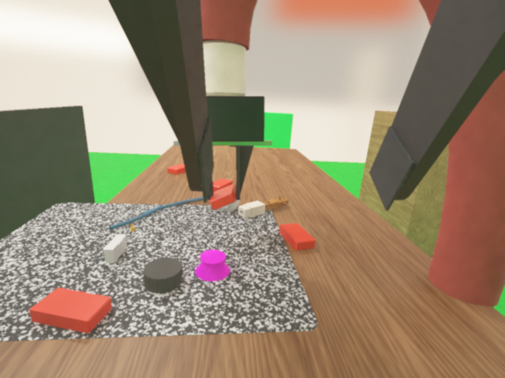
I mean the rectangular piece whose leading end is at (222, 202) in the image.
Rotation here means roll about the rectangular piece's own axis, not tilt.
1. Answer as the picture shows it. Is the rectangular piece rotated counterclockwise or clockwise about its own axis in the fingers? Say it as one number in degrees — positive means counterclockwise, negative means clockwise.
22

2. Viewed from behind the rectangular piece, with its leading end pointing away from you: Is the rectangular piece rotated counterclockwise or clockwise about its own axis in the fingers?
Clockwise
